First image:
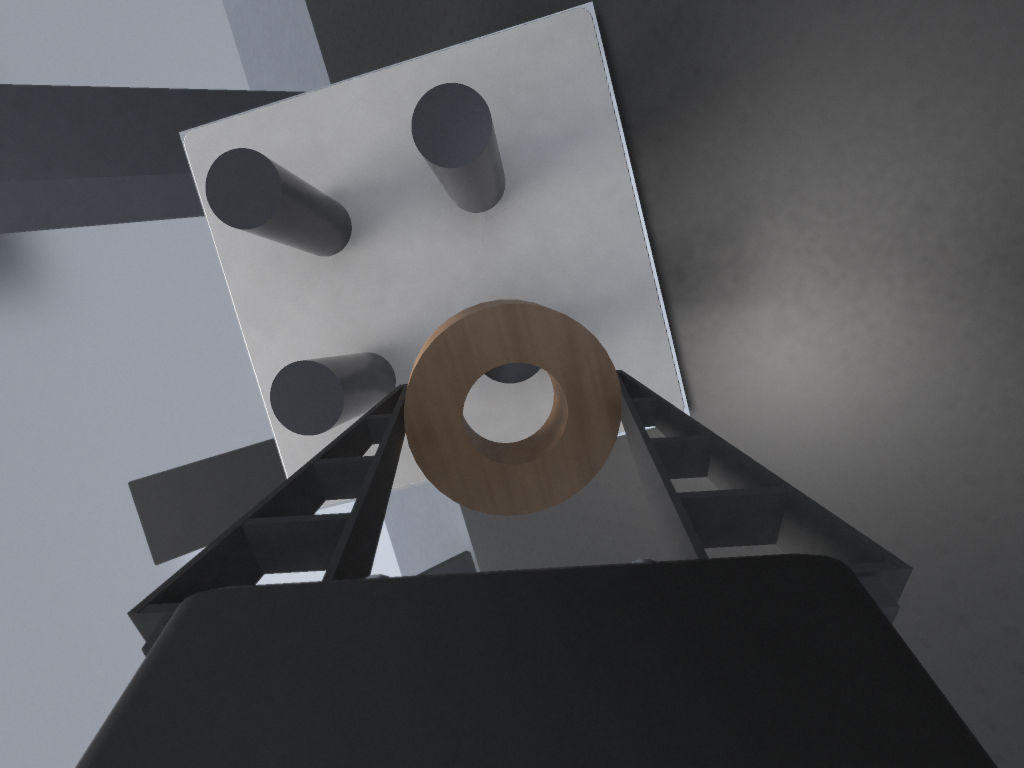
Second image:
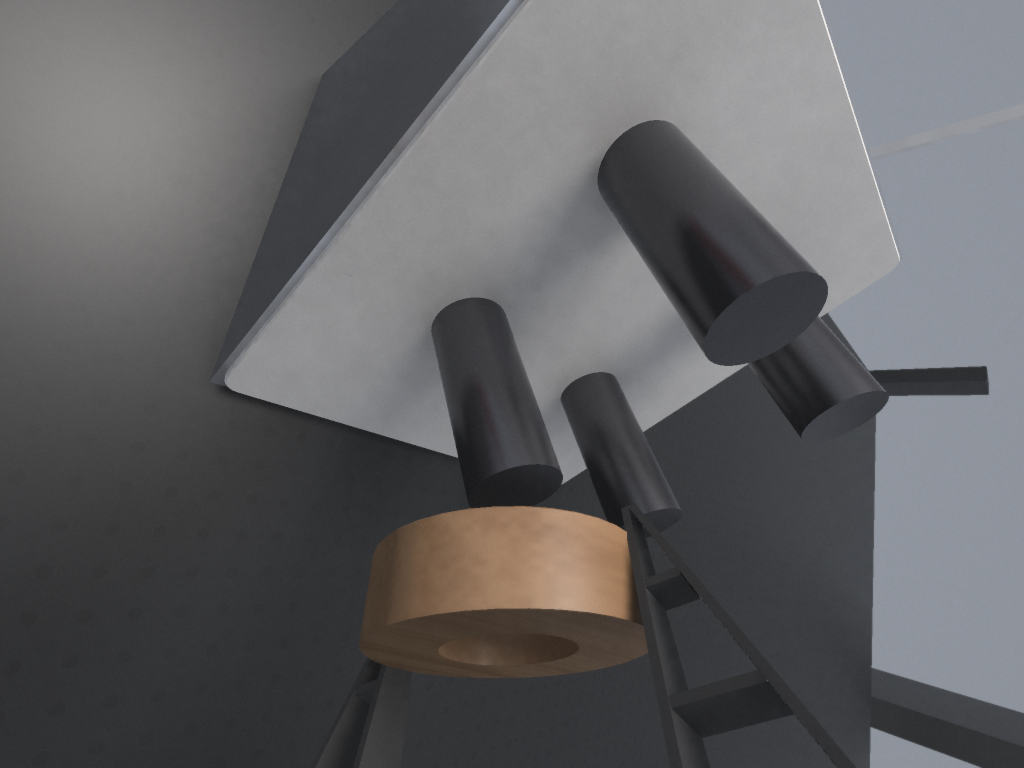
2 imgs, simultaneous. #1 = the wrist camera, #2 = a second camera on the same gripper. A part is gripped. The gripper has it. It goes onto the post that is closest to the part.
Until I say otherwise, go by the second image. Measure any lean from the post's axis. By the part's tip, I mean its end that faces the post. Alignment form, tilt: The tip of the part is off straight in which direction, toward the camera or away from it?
The tip is off straight by 2.4° away from the camera.
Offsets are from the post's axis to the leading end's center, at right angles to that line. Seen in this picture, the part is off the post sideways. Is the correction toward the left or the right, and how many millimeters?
Toward the right, 6.2 mm
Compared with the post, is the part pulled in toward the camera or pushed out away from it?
Pulled in
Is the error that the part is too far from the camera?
No
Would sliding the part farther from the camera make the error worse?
No
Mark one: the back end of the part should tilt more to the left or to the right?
right
